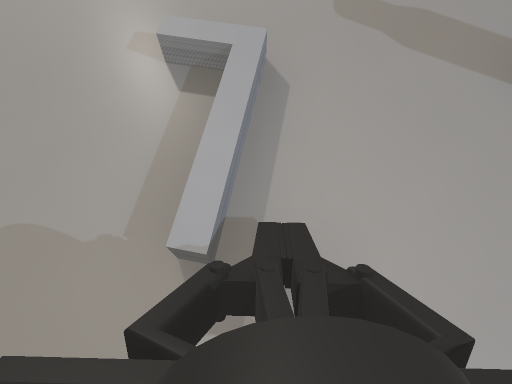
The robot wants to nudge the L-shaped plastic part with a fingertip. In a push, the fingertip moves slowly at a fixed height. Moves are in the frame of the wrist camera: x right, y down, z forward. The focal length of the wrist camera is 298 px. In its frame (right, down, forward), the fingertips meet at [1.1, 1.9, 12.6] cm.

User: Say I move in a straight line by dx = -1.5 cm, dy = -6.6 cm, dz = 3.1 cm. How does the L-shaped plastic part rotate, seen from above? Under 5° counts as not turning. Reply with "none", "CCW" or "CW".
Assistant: none

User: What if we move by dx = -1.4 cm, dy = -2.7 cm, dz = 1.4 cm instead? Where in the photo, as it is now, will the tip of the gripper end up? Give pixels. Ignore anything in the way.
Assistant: [249, 174]

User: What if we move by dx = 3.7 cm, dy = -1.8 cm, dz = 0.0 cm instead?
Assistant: [368, 193]
